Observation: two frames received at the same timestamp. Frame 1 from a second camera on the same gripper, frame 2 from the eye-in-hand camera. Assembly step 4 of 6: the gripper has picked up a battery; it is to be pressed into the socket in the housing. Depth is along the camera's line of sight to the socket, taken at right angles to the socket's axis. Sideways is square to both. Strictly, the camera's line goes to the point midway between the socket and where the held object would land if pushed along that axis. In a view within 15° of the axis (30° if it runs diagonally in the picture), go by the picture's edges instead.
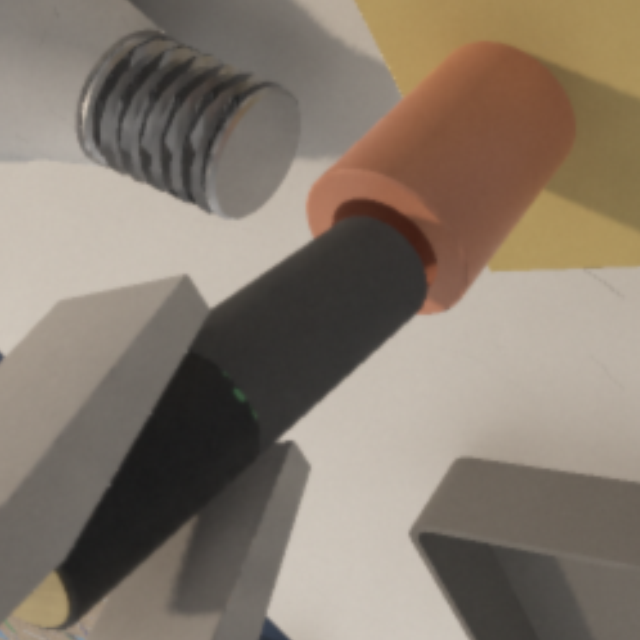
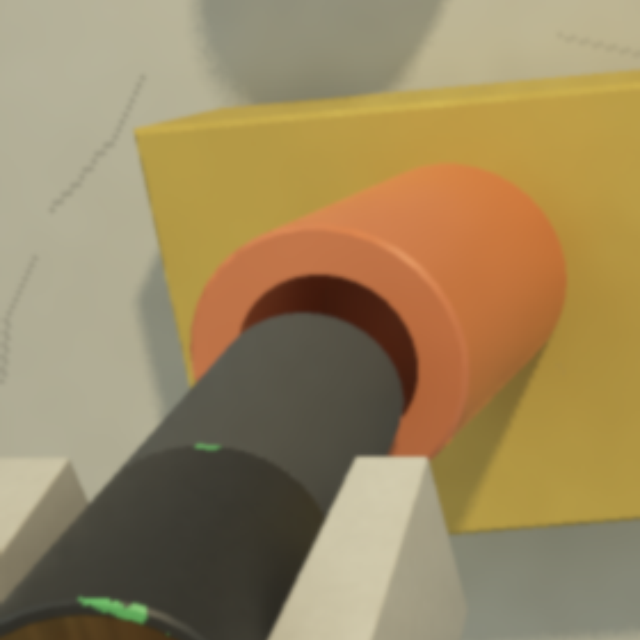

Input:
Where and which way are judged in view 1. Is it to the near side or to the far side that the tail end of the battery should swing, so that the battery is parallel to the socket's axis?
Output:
far side

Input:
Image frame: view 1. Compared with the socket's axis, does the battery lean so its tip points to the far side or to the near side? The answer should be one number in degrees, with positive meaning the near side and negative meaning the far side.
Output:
-8

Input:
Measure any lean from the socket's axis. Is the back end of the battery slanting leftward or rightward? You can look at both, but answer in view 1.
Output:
It slants leftward.

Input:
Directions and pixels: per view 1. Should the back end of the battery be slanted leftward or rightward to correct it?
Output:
It should be slanted rightward.

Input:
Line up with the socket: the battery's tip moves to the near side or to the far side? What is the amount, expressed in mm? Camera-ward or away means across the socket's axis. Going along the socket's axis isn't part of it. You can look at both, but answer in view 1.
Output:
1.4 mm to the far side

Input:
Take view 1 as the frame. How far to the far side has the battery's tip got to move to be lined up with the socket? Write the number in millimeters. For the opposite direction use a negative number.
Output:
+1.4
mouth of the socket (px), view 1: (384, 247)
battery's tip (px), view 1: (377, 268)
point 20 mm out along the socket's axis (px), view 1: (285, 358)
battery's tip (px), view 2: (309, 399)
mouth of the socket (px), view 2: (327, 362)
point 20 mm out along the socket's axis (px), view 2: (212, 443)
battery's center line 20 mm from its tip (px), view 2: (247, 496)
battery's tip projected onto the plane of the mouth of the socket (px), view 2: (329, 384)
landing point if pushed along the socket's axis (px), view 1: (395, 247)
